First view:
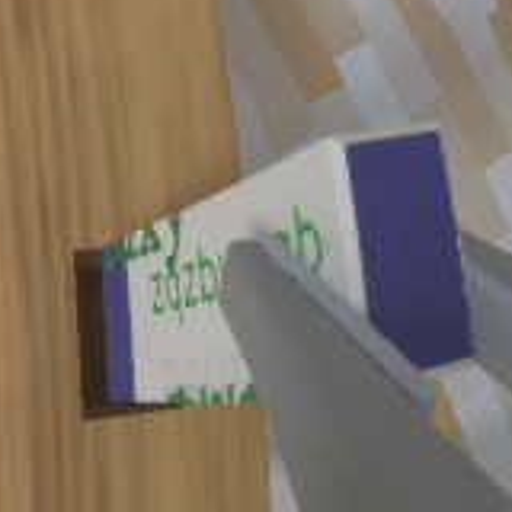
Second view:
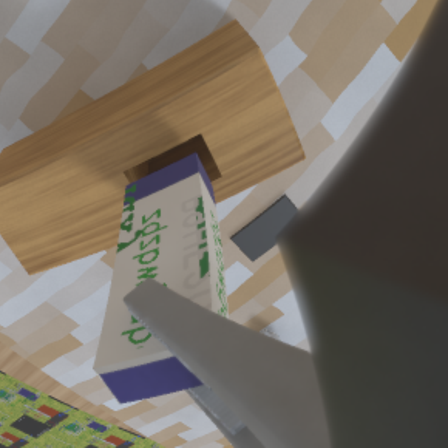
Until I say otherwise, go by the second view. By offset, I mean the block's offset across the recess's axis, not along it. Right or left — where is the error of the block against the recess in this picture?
Left
